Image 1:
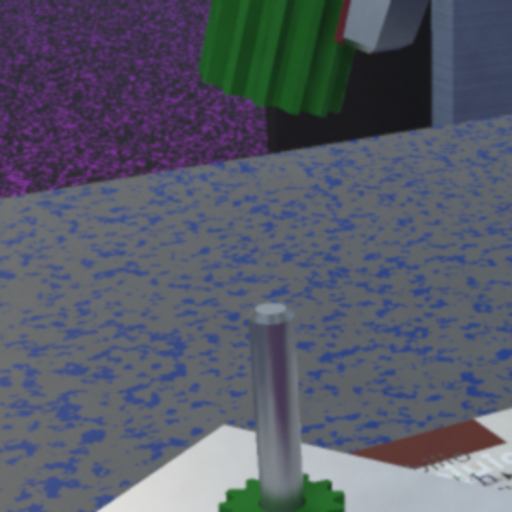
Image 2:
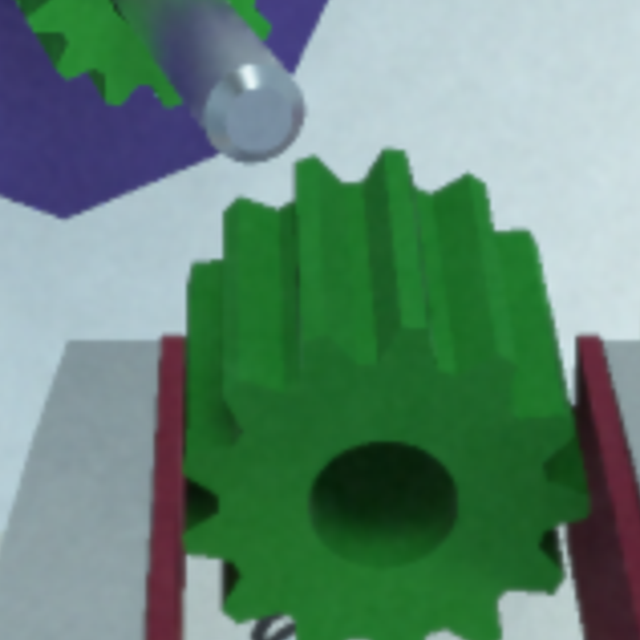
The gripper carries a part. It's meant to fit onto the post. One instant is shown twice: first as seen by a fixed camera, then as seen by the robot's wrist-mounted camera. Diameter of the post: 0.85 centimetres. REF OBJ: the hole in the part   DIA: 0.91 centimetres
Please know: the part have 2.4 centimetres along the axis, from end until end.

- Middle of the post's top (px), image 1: (270, 308)
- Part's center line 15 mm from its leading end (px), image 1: (289, 5)
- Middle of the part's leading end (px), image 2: (367, 311)
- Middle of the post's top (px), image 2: (259, 119)

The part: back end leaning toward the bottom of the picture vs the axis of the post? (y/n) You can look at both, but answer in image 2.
Yes

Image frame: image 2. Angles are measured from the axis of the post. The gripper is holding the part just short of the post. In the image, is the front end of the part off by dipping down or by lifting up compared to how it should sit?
up
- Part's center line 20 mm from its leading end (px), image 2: (380, 473)
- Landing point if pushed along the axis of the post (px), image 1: (282, 310)

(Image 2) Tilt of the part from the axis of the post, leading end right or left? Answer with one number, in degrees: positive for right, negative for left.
13

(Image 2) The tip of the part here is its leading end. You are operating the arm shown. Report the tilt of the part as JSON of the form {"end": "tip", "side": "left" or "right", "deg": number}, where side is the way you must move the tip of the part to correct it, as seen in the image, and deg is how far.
{"end": "tip", "side": "left", "deg": 13}

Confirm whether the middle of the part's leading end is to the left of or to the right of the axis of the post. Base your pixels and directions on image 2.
Left

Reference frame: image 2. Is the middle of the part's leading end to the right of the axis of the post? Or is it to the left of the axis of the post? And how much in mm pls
Left, 2.5 mm
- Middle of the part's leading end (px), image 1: (270, 90)
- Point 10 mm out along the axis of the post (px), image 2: (289, 159)
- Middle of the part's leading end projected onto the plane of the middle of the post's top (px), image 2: (229, 123)
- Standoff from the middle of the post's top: 40.8 mm
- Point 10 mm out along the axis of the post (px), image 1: (267, 257)
